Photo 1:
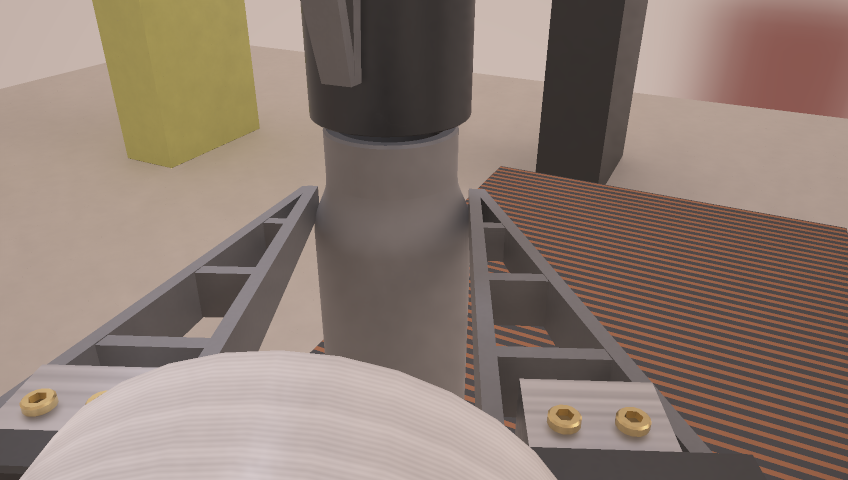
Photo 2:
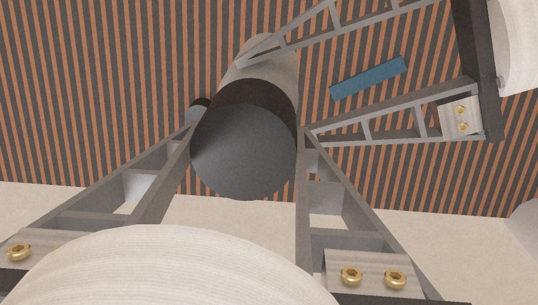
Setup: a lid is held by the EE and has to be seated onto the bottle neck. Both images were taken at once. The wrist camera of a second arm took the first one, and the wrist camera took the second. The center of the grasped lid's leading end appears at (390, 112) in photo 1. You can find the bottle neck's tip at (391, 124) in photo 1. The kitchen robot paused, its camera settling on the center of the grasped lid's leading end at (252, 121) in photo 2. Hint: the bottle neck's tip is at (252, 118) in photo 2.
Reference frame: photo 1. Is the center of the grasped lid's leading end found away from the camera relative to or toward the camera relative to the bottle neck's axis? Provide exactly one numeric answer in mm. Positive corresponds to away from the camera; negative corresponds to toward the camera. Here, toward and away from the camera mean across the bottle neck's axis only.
0
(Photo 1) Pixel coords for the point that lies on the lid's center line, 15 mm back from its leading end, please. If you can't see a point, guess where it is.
(389, 44)
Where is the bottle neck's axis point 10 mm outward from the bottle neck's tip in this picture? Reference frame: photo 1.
(390, 80)
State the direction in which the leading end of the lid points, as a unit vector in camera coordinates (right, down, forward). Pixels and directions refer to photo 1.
[0.00, 0.89, 0.45]
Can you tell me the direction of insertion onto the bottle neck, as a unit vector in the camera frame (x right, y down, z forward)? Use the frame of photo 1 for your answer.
[0.00, 0.89, 0.45]
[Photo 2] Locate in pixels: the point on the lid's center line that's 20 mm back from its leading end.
(246, 140)
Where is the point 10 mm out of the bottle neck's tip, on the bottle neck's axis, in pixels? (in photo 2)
(250, 127)
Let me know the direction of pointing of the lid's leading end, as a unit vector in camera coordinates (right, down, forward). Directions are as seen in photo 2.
[0.06, -0.42, 0.90]
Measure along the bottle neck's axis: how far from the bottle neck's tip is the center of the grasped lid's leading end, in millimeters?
3 mm
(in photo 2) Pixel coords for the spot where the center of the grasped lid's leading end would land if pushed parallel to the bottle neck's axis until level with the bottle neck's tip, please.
(252, 118)
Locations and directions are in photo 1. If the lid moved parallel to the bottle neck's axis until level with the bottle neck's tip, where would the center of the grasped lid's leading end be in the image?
(391, 124)
